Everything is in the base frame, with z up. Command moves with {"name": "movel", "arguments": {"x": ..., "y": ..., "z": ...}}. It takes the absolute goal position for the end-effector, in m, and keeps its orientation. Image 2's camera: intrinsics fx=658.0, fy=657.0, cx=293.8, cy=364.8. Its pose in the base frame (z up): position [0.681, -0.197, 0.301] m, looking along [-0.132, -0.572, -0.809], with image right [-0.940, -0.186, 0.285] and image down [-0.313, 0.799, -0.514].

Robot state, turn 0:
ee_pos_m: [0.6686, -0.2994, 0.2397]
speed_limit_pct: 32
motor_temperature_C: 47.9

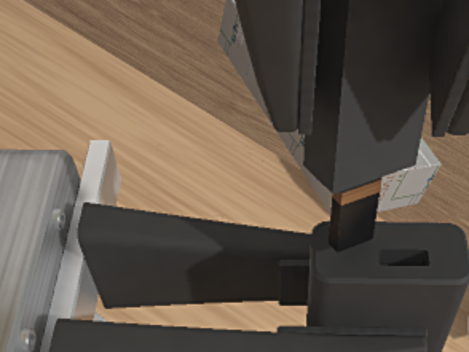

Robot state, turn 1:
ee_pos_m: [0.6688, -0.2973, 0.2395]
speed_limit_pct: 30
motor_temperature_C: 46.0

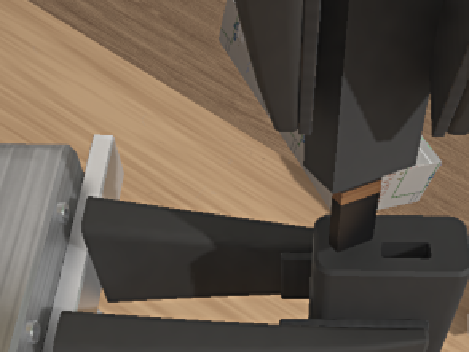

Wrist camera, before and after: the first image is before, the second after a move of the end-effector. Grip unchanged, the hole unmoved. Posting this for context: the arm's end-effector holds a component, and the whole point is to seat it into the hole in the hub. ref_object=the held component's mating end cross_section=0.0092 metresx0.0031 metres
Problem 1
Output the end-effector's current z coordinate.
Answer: 0.2395 m

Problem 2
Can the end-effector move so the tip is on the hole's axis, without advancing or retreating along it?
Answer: {"name": "movel", "arguments": {"x": 0.6577, "y": -0.2991, "z": 0.2426}}

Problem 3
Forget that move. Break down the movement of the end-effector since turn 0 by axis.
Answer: [0.0002, 0.0021, -0.0002]
